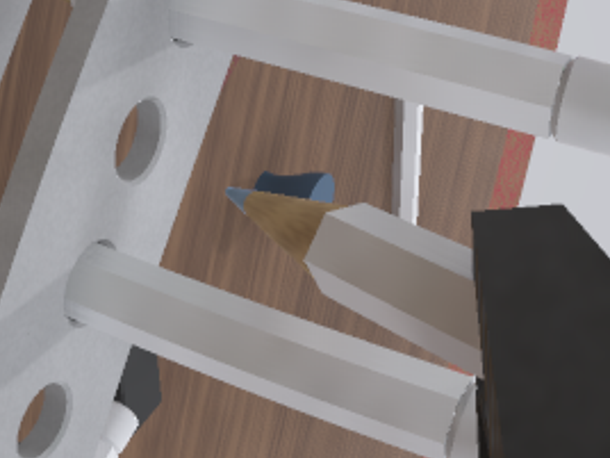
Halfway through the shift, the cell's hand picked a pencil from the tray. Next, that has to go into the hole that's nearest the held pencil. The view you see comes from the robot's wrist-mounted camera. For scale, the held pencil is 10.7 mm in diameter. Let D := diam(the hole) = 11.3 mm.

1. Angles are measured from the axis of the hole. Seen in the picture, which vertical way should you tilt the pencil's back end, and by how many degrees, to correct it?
Up, 5.3°
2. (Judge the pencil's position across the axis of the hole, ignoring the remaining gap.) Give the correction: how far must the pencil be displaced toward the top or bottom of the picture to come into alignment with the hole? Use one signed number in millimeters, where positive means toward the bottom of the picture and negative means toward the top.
-2.5 mm
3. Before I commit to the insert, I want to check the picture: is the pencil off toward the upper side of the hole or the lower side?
It's off toward the lower side in the picture.
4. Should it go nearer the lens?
No
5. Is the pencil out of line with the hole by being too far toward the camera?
Yes
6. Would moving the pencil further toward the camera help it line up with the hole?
No
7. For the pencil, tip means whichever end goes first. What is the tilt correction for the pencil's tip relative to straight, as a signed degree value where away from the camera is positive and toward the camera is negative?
-26.3°
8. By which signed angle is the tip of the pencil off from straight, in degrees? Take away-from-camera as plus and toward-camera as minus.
+26.3°
